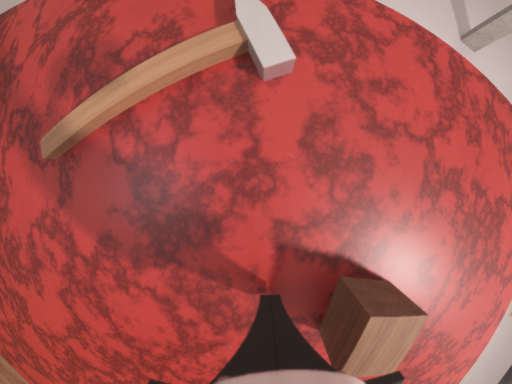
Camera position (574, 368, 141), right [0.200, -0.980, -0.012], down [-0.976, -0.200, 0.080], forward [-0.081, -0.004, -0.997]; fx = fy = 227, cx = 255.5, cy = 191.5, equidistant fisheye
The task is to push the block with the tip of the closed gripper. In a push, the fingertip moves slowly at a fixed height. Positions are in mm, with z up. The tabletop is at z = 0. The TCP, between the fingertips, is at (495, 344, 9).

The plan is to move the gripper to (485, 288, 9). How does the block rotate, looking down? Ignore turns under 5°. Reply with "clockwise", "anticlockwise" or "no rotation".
anticlockwise
